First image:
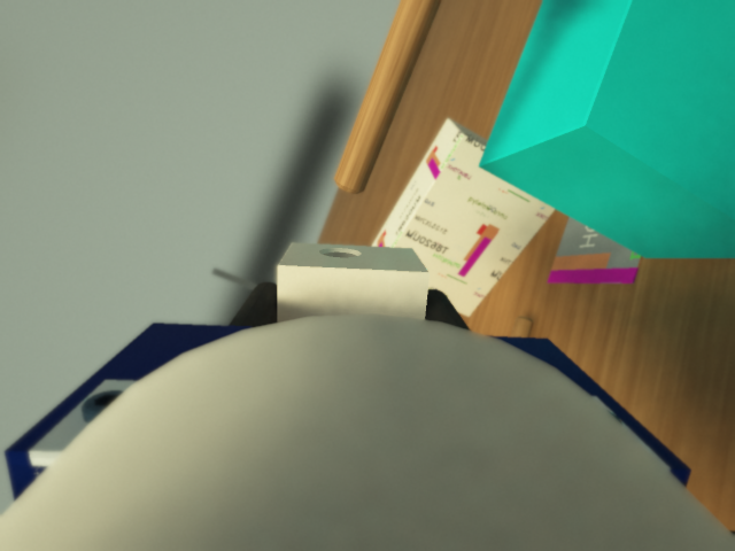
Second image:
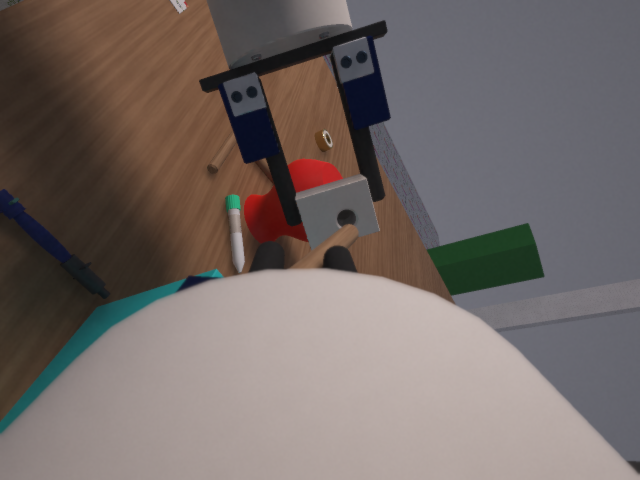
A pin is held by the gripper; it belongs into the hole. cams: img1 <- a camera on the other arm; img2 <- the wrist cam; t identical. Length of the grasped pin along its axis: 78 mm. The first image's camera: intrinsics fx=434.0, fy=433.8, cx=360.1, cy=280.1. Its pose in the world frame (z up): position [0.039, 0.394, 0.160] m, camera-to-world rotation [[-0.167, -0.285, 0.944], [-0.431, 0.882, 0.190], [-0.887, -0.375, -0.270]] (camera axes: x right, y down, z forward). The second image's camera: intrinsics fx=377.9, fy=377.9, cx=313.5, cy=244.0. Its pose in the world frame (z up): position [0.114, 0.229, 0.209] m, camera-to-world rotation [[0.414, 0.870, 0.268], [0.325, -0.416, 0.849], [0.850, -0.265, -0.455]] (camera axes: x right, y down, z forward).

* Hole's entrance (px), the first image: (340, 252)
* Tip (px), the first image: (347, 189)
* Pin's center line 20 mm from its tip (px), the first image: (373, 121)
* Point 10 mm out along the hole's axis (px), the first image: (341, 218)
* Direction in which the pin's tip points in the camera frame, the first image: [-0.37, 0.85, 0.37]
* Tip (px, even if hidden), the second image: (349, 233)
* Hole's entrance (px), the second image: (346, 219)
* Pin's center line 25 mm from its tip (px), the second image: (336, 244)
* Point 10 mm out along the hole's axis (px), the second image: (348, 223)
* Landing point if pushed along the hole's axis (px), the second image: (345, 224)
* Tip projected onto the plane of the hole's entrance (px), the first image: (344, 250)

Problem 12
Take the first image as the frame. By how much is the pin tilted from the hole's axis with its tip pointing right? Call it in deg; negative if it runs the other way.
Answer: -19

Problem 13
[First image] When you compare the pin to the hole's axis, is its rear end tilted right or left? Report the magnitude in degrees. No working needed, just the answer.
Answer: 19° right

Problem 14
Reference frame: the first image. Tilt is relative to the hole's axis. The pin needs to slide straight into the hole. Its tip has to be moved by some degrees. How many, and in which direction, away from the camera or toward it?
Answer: 8 degrees, toward the camera.

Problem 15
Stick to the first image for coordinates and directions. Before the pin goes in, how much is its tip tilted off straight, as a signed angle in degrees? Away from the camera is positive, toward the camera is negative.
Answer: +8°

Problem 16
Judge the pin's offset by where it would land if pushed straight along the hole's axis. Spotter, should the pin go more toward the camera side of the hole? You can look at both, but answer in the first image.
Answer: Yes

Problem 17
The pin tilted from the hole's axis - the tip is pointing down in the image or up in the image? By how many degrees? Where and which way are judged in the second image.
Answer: 2° down
